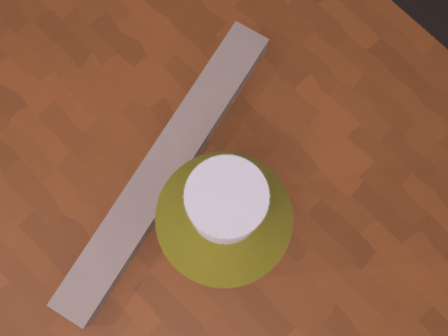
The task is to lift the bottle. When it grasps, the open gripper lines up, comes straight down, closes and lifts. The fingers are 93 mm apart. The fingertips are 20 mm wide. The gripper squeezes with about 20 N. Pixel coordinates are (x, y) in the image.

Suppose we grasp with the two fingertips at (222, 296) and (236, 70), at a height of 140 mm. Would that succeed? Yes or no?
Yes
